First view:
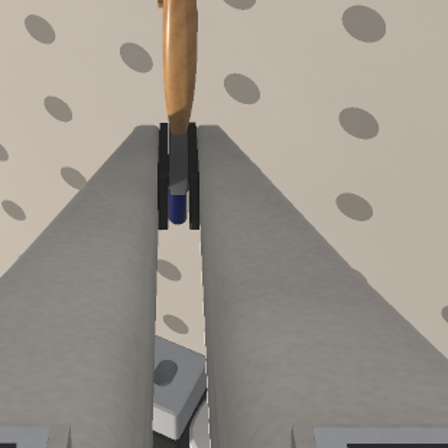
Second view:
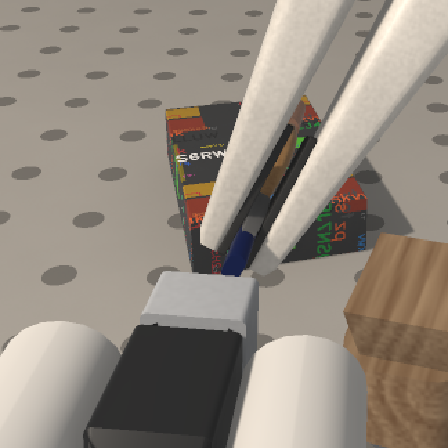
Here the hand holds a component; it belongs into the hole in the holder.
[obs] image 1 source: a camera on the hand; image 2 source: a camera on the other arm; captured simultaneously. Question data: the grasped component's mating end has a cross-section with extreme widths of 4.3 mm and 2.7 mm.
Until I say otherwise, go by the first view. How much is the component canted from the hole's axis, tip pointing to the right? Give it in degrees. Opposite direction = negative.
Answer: -0.8
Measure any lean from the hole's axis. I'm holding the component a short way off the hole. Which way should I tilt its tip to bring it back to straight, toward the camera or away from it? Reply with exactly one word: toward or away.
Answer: away
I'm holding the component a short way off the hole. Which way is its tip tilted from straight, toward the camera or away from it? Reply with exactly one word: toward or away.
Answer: toward
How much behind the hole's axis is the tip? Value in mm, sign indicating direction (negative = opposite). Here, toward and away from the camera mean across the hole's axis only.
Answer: +10.0
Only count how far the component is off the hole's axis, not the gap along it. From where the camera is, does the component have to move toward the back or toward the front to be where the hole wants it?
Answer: front
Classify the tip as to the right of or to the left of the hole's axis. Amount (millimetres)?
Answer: 2.4 mm right
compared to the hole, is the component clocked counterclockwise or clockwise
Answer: counterclockwise
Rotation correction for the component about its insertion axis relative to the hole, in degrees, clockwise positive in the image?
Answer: +26.3
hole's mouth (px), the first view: (164, 372)
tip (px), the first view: (177, 214)
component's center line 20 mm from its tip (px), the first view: (178, 111)
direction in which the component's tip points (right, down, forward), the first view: [0.02, 0.75, 0.66]
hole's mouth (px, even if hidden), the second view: (210, 321)
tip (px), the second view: (233, 267)
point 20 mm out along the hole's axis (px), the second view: (245, 224)
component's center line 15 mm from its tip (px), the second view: (252, 216)
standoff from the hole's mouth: 25.9 mm
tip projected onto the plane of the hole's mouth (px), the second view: (186, 401)
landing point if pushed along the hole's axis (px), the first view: (178, 318)
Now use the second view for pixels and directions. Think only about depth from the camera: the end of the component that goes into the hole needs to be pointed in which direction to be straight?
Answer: Away from the camera
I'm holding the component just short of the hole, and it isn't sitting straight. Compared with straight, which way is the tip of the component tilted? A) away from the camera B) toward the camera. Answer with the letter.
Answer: B
